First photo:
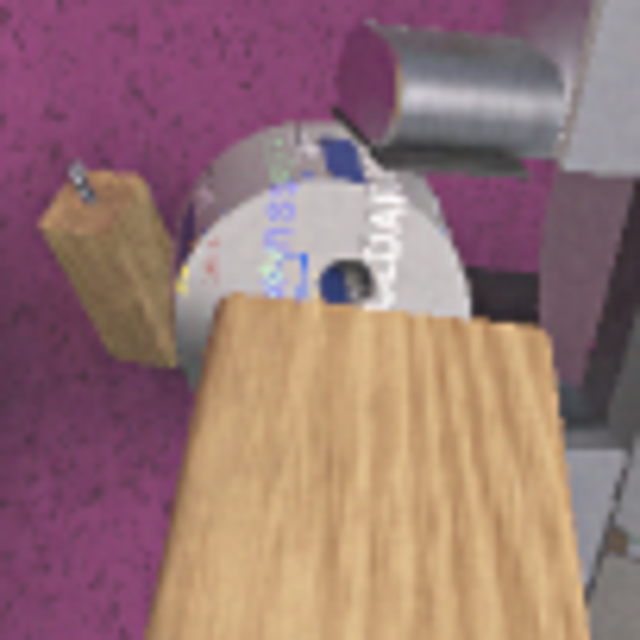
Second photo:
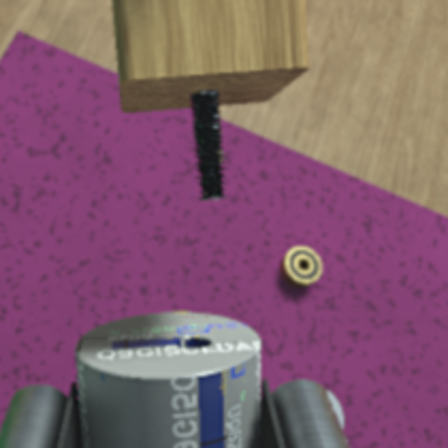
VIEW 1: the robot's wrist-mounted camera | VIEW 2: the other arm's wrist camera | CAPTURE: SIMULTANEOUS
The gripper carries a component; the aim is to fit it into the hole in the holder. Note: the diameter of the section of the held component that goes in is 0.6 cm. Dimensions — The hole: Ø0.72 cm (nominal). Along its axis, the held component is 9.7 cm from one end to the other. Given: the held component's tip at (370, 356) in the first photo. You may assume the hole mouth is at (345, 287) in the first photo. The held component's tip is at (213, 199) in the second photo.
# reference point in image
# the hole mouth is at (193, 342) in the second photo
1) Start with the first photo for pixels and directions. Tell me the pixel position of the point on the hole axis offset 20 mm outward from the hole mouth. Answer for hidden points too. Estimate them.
(361, 360)
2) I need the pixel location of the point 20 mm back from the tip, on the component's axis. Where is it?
(365, 455)
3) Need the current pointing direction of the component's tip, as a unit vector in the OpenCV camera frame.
[0.04, -0.47, 0.88]
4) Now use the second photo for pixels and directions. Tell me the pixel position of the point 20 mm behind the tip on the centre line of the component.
(204, 93)
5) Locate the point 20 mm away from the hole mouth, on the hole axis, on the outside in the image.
(191, 243)
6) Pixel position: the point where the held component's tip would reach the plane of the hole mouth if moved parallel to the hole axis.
(215, 340)
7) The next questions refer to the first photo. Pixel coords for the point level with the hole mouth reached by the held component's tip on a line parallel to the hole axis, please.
(346, 252)
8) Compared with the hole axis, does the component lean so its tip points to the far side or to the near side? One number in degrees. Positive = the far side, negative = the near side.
-0.3
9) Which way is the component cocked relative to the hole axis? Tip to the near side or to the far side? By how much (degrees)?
near side, 0.3°
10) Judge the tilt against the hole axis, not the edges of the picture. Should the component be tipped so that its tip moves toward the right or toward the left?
Its tip should move toward the left.
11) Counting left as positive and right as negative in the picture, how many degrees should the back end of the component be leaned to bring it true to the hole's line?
-7.4°
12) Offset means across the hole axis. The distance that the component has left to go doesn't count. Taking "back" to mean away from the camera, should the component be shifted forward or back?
back
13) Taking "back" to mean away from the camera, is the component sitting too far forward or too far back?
too far forward
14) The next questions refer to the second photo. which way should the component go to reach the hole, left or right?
left
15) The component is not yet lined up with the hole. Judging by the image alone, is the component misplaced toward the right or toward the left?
Toward the right
